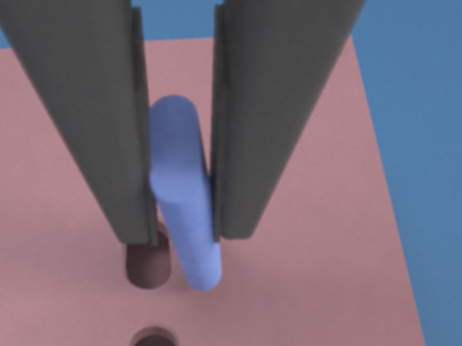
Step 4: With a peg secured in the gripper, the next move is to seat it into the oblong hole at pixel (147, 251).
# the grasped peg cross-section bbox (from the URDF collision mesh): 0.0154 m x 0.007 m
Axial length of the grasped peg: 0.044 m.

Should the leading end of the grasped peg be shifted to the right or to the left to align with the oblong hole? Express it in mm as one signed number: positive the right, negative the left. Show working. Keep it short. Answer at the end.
Tip at [201, 251], oblong hole at [147, 251]
Gap along the axis ≈ 5.7 mm
Pushed straight in, it lands at [201, 268]
Its miss has a component of 53.2 px to the right
Scale that way ≈ 4.98 px/mm
Offset = 53.2 / 4.98 = 10.7 mm
So: -10.7

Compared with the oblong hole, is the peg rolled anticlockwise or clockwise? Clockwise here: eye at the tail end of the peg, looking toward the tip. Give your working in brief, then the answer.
Across its tip, its midline runs from [183, 253] to [219, 250]
Matched to the oblong hole, that would run from [183, 253] to [219, 249]
So it's rolled about 2° clockwise
So: Clockwise

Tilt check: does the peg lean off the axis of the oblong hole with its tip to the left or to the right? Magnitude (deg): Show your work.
Tip at [201, 251]
30 mm back along its center line: [185, 190]
If it were straight, that would be at [202, 139]
The difference has a component of 19.9 px to the left
At about 6.47 px/mm, that's 19.9 / 6.47 = 3.1 mm
Its tail end leans asin(3.1 / 30) = 6° that way, so its tip points to the right
So: Right, 6°

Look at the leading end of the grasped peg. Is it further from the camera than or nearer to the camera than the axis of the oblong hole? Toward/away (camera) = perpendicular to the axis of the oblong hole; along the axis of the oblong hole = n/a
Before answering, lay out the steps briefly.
Tip at [201, 251], oblong hole at [147, 251]
Gap along the axis ≈ 5.7 mm
Pushed straight in, it lands at [201, 268]
Its miss has a component of 20.3 px nearer to the camera
Scale that way ≈ 4.14 px/mm
Offset = 20.3 / 4.14 = 4.9 mm
So: Nearer

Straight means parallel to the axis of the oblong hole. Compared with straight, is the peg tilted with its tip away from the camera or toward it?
It's tilted with its tip away from the camera.

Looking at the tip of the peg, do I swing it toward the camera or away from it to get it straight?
Toward
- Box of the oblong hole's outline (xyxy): [124, 216, 171, 287]
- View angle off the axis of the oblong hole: 36°
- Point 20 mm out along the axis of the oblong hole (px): [140, 185]
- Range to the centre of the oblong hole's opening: 15.2 cm
